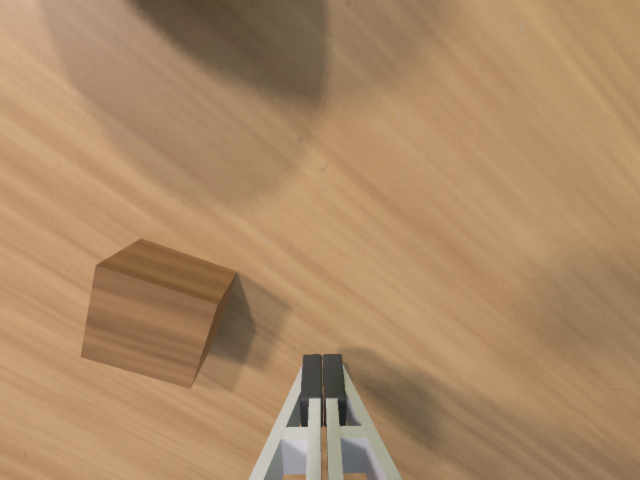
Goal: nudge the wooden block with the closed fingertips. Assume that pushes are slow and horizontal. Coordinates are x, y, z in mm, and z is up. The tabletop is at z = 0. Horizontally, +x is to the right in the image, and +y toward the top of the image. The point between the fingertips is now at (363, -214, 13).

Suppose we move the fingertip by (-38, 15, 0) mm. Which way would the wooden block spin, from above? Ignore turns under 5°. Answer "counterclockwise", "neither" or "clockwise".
neither
